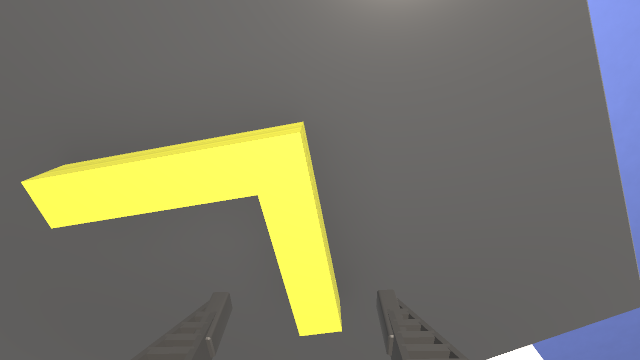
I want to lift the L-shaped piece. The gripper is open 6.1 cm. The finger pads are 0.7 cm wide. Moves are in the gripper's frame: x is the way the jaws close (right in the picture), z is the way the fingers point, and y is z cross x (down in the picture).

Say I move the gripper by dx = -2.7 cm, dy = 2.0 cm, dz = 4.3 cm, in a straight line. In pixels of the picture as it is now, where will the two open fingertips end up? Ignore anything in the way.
(213, 269) and (315, 268)

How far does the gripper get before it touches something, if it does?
About 4.6 cm
